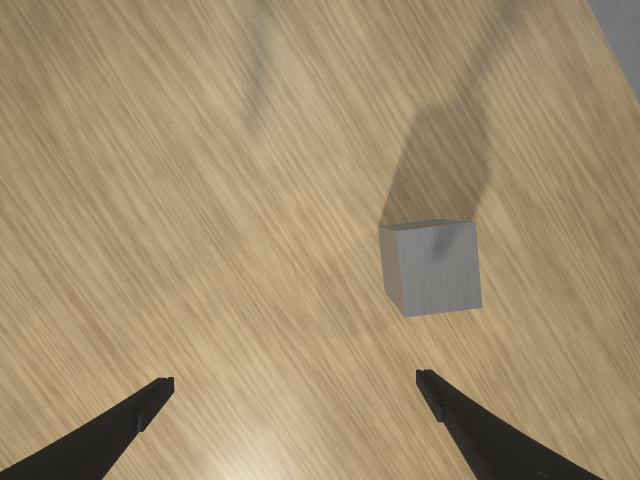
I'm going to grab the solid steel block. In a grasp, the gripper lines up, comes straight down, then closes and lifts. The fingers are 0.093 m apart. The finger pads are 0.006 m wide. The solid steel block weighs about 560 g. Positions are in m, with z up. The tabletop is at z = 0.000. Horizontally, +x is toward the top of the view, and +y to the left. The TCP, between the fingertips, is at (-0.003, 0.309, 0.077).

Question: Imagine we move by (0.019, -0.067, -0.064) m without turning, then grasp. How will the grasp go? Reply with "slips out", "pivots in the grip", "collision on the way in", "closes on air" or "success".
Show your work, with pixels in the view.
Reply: Open fingertips: (337, 293) and (498, 288)
Their height above the table: 0.013 m
Way in: clear.
The fingers overlap it by 0.034 m from their tips.
Width at the pads: 0.037 m
Once gripped, the pads press on it head-on.
Weight: about 560 g
Center of mass: (423, 262), 0.020 m horizontally from the middle of where it's gripped
The pads can hold that.
Answer: success

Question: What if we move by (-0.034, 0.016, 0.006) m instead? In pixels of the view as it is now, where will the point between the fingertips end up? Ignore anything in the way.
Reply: (252, 473)

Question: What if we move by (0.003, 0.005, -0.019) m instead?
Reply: (286, 352)
